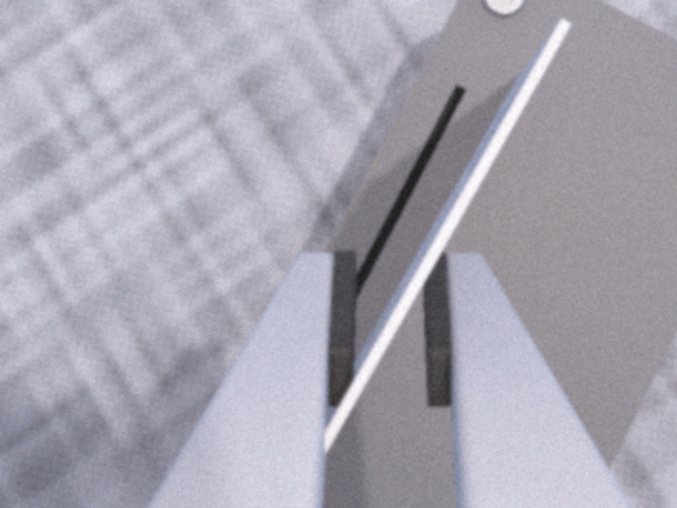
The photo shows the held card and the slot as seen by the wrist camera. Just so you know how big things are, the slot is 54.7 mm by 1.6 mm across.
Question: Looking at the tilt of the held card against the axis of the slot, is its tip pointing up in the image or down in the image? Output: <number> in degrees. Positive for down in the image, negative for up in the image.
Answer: -2

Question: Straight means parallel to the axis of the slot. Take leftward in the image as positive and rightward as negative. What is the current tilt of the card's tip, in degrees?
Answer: 4°

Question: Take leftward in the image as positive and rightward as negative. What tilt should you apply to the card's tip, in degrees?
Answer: -4°

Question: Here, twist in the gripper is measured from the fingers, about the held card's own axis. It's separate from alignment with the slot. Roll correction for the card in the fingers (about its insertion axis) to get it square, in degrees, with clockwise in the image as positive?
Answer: -31°

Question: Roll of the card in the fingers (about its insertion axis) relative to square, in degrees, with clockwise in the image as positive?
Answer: 31°
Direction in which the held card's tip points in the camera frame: [0.04, 0.18, 0.98]

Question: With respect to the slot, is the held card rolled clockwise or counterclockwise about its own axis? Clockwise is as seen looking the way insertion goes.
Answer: Clockwise

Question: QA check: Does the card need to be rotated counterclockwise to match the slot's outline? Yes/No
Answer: Yes

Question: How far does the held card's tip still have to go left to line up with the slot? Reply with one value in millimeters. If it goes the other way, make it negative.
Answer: 8

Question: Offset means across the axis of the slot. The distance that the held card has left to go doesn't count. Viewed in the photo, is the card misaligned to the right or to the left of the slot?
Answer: Right
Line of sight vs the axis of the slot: 7°
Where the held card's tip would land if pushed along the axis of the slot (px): [423, 251]
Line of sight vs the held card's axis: 3°
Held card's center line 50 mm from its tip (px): [412, 278]
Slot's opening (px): [366, 268]

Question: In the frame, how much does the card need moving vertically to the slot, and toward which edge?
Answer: 2 mm, toward the bottom edge

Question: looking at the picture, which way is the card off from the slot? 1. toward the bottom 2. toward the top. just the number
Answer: 2
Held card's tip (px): [422, 251]

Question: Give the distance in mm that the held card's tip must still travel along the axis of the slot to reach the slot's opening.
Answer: Can't tell exactly when looking along the axis: probably 0 to 18 mm. A side view would help.
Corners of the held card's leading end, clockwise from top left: [515, 82], [521, 85], [325, 426], [319, 423]
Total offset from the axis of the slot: 8 mm
